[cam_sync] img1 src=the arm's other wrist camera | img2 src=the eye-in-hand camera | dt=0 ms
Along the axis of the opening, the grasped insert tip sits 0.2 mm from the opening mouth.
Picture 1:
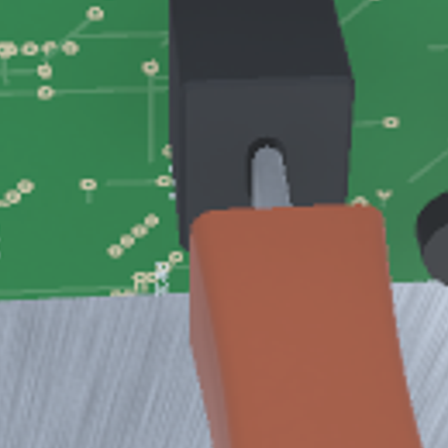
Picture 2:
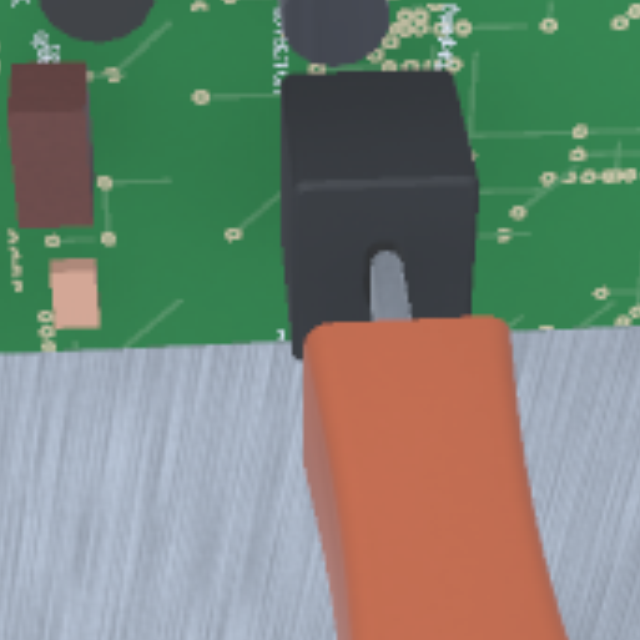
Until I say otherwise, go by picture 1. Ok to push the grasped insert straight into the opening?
Yes. It's lined up and straight, so slide it straight in.
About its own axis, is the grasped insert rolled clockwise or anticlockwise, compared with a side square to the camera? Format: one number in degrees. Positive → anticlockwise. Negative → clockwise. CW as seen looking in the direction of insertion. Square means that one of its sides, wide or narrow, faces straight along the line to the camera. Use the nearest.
-9
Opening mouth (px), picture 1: (265, 169)
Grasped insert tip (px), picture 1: (265, 171)
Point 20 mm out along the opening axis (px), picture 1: (299, 367)
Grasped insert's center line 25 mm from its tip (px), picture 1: (309, 428)
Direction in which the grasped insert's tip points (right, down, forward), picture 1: [-0.11, -0.59, 0.80]
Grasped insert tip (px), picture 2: (384, 276)
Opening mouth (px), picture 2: (384, 275)
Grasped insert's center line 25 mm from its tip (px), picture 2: (431, 558)
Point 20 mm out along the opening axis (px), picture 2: (420, 491)
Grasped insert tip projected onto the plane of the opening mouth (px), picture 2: (384, 275)
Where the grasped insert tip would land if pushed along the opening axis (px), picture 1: (265, 169)
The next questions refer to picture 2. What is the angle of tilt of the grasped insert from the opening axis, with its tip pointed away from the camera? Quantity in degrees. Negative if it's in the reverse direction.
0
